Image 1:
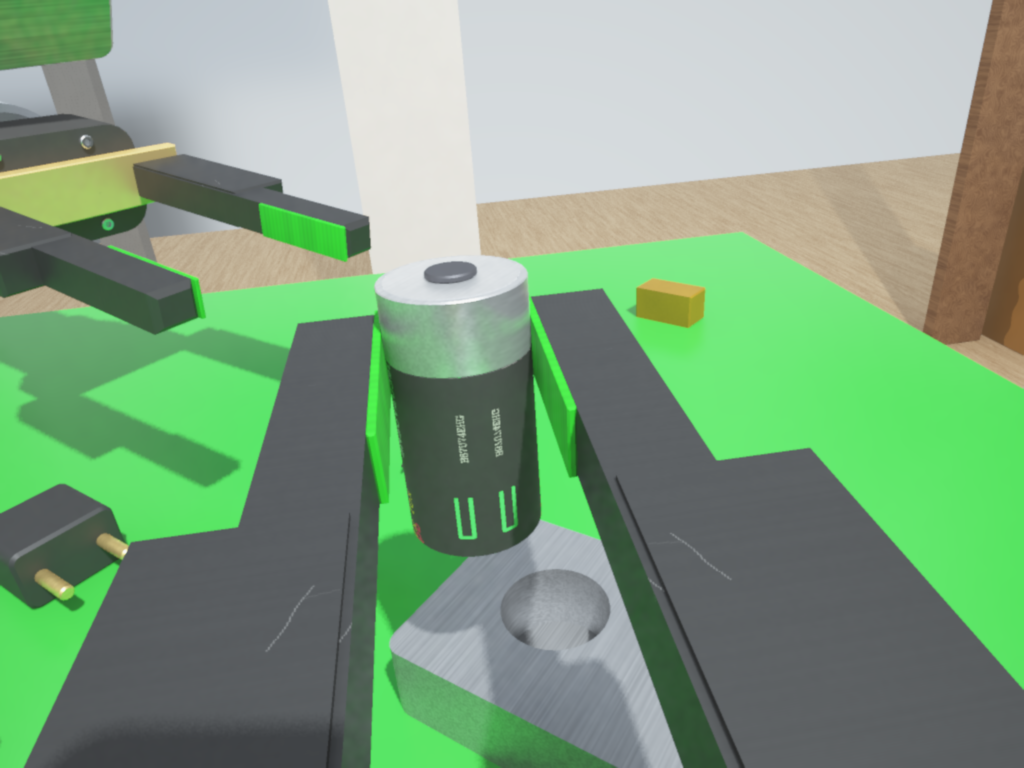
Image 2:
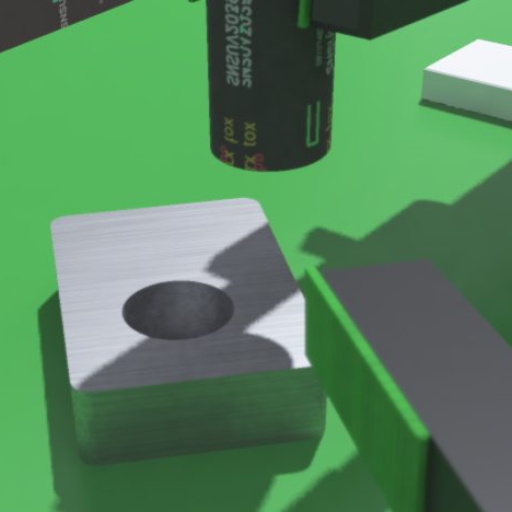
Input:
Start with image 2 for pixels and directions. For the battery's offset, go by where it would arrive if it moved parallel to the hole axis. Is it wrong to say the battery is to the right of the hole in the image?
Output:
No
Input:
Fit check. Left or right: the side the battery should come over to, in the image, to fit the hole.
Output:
Left
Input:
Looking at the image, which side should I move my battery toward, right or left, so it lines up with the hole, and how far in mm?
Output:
Left, 21.4 mm
